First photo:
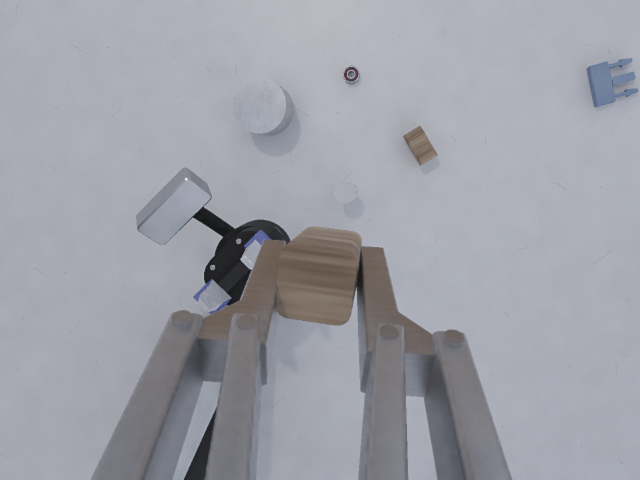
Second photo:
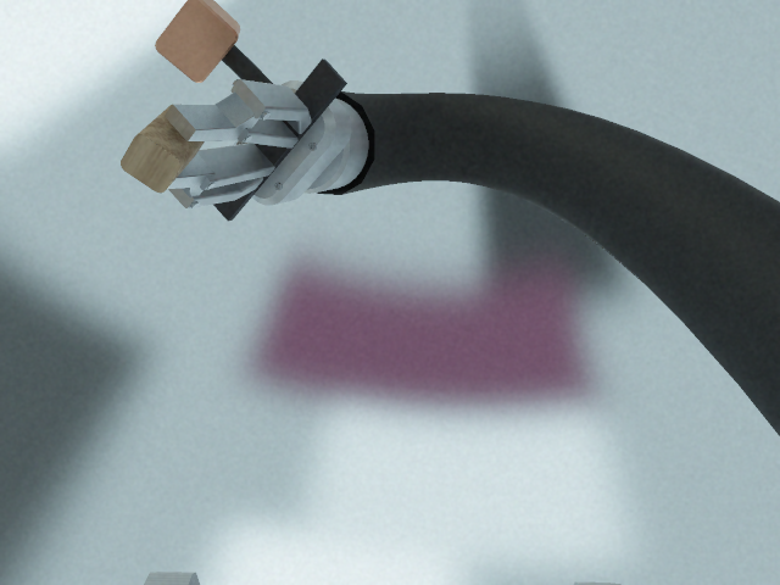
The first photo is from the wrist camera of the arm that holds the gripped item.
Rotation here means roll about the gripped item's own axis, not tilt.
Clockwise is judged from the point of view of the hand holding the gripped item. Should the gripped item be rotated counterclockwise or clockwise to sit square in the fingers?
Counterclockwise
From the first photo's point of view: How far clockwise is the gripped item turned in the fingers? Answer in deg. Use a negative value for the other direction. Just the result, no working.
2.3
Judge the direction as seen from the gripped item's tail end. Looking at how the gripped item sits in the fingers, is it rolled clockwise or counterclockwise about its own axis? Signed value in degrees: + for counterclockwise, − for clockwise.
-2.3
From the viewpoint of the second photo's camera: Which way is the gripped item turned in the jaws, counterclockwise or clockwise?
Counterclockwise
